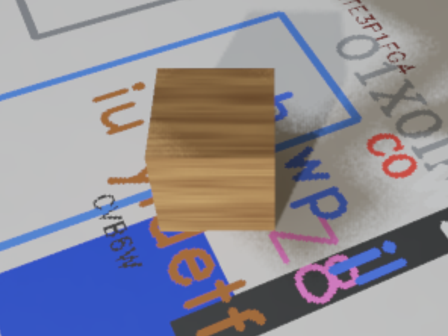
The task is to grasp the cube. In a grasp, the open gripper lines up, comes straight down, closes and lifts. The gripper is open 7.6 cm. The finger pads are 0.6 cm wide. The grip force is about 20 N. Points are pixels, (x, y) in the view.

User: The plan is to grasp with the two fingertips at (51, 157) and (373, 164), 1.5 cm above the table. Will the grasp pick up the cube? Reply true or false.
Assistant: true
